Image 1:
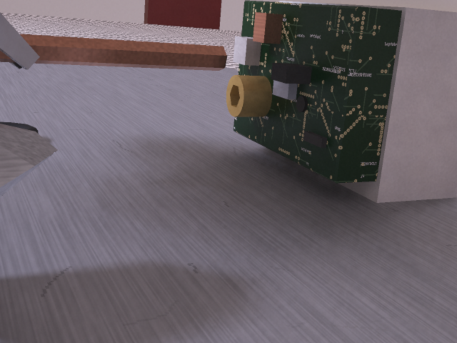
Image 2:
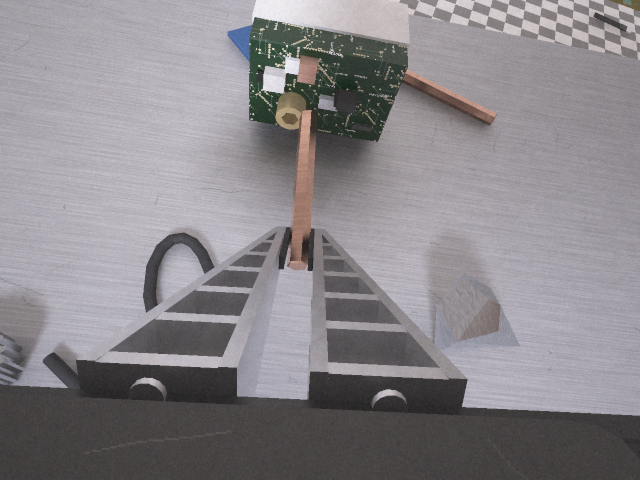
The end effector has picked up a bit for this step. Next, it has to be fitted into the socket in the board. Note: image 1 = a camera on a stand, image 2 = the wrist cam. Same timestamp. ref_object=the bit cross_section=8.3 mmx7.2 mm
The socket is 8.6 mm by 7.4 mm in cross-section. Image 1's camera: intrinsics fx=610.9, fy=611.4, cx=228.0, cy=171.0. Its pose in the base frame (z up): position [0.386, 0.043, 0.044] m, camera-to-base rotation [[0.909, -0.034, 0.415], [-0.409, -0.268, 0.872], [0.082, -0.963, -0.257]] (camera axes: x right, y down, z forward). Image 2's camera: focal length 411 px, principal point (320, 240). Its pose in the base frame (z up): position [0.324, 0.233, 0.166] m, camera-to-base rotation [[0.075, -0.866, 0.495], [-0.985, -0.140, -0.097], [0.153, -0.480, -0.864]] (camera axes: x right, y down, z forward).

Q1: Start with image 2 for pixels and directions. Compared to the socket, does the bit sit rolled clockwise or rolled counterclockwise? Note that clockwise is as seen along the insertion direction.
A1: counterclockwise
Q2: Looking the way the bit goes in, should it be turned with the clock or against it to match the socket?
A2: With it
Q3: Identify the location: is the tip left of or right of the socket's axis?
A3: right
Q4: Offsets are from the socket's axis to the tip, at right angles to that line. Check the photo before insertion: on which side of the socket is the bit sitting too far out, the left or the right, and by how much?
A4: The right, 9 mm
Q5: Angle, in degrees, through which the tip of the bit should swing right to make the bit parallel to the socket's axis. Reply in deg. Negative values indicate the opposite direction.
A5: 2
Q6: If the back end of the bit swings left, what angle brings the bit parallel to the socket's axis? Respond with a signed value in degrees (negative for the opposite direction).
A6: 2
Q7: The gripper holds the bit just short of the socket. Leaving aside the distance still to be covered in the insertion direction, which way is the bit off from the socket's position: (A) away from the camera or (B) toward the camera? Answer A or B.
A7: B
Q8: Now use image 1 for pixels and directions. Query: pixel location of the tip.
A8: (222, 58)
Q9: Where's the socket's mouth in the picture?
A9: (234, 96)
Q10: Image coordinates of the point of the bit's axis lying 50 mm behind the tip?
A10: (68, 50)
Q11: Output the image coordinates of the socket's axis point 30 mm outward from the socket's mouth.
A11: (152, 94)
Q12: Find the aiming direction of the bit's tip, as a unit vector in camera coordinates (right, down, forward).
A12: [0.89, -0.04, 0.45]
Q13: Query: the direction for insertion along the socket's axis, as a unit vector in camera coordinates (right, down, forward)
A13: [0.91, -0.03, 0.42]
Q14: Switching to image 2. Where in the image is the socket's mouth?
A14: (290, 118)
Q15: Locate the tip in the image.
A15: (308, 115)
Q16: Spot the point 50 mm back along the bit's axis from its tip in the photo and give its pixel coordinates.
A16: (302, 204)
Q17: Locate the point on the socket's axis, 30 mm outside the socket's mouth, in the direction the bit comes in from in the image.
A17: (282, 165)
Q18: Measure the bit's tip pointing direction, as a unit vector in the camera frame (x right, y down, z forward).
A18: [0.04, -0.87, 0.50]
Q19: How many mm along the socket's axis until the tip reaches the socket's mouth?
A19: 10 mm
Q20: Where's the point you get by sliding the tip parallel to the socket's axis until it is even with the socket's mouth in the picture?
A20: (310, 101)
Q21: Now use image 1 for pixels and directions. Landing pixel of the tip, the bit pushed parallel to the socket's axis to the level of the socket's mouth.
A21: (248, 59)
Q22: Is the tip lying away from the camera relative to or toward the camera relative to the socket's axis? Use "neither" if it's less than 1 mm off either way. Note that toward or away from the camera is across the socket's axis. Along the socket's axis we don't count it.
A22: toward
